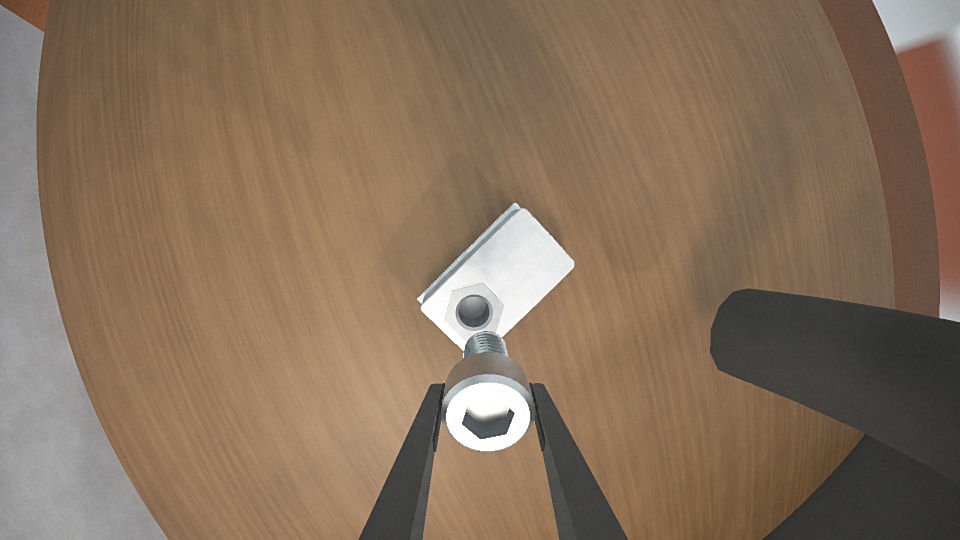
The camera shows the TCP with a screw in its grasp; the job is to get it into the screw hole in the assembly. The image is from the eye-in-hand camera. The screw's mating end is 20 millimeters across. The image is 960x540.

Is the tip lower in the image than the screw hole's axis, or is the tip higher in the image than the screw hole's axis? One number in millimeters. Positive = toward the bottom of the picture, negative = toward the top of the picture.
-2
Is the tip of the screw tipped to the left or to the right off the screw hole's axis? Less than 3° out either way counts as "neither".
right
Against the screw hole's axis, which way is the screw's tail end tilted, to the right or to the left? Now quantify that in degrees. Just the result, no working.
4° left
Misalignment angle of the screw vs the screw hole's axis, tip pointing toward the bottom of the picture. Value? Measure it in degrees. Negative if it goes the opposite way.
-4
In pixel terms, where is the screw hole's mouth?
[474, 312]
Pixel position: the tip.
[485, 350]
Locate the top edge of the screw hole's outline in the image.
[474, 297]
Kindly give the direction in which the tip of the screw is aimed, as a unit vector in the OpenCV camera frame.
[0.00, -0.21, 0.98]
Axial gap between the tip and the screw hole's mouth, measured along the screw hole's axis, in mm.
Hard to tell when looking along the axis: roughly 58 to 85 mm. A side view would settle it.
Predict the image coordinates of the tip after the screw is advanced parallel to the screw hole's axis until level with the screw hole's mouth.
[474, 310]
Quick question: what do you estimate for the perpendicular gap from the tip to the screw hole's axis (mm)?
2
